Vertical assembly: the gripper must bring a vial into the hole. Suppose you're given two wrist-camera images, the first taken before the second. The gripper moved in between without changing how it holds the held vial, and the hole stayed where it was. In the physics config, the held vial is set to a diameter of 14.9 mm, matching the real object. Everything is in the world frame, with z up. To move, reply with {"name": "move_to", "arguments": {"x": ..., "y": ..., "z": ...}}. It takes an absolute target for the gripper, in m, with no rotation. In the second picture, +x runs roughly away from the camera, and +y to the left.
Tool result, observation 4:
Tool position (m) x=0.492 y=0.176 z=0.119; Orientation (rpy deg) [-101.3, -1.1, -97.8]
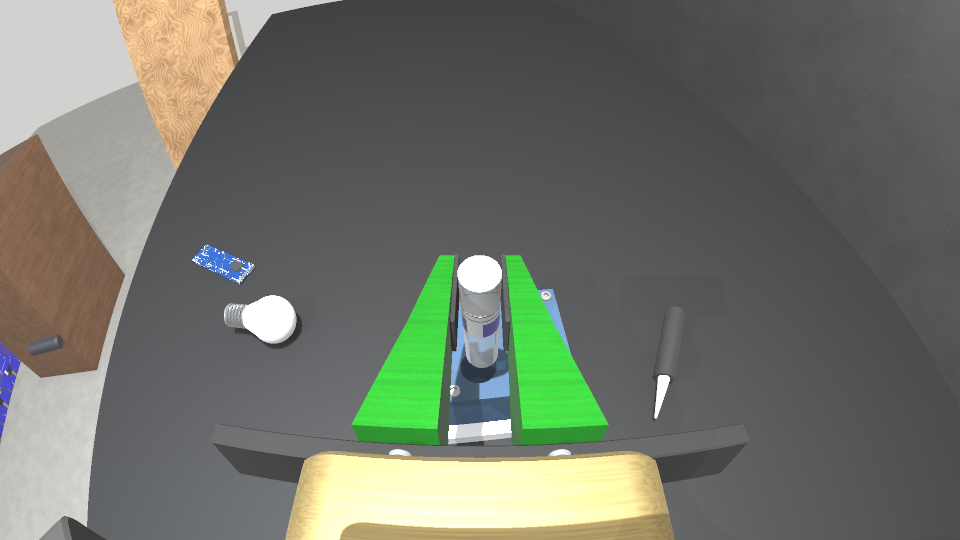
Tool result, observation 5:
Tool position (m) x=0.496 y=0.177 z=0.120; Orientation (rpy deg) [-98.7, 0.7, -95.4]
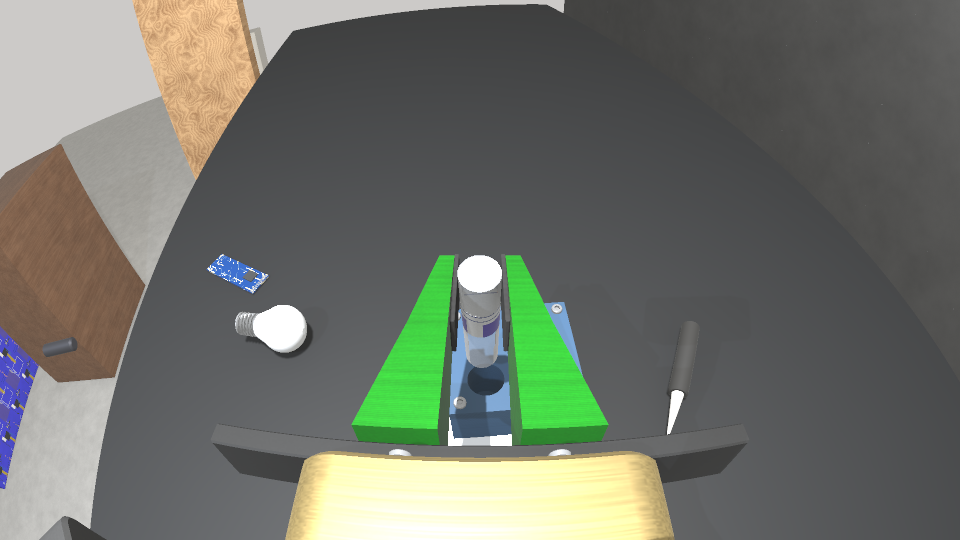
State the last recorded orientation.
[-98.7, 0.7, -95.4]
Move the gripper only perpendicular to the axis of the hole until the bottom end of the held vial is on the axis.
{"name": "move_to", "arguments": {"x": 0.492, "y": 0.176, "z": 0.120}}
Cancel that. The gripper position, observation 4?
x=0.492 y=0.176 z=0.119
